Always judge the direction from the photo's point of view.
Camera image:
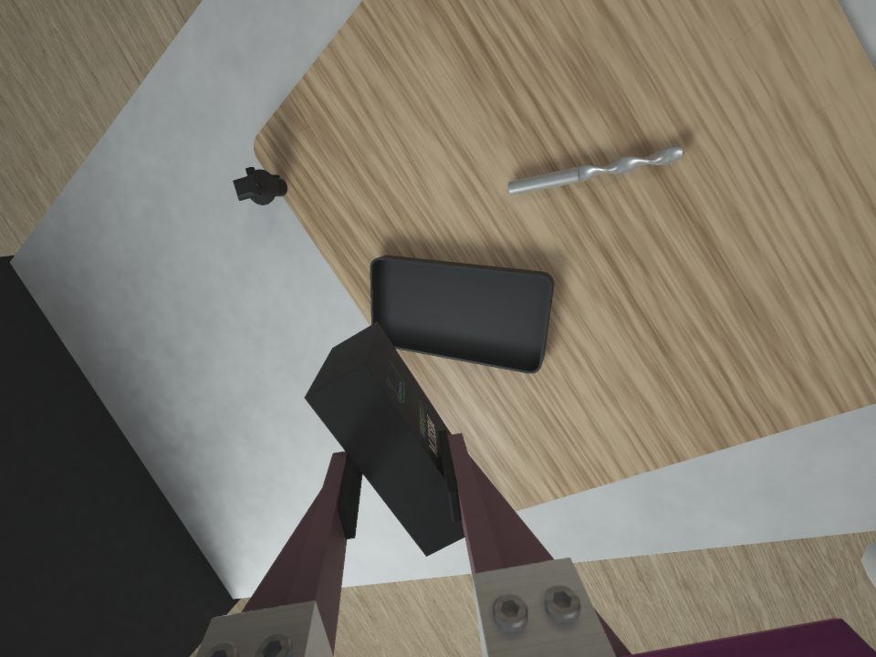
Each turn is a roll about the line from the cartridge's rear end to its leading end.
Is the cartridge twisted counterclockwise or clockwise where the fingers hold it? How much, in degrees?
23° counterclockwise
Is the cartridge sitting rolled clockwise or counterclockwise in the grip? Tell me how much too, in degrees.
23° counterclockwise
